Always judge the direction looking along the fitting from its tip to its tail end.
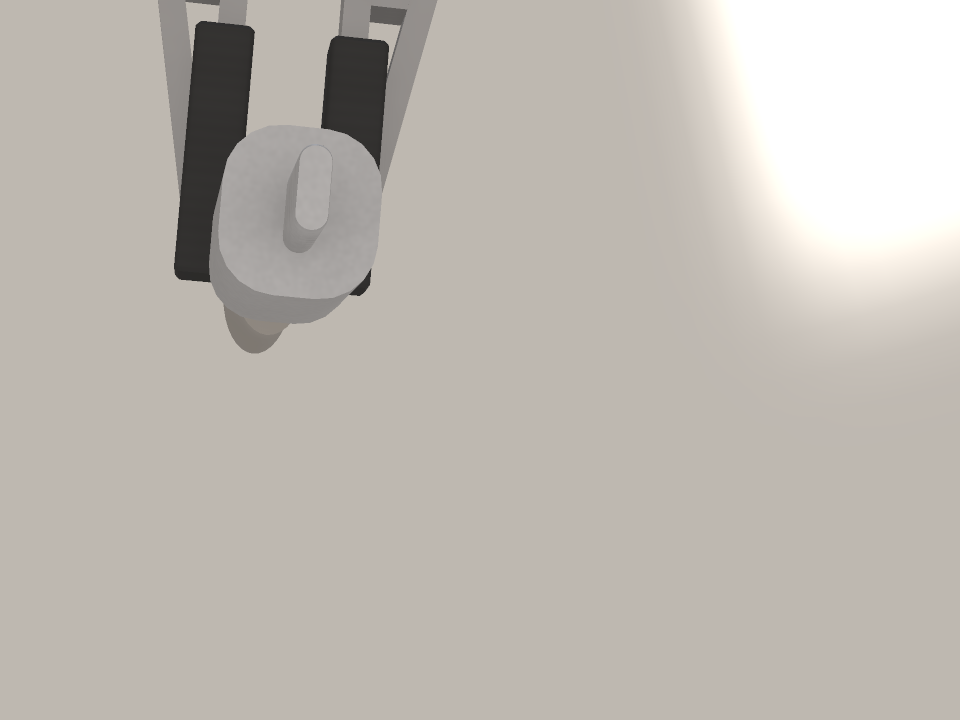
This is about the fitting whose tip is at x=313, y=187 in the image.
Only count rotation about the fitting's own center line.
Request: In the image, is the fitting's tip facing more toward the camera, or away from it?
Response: toward
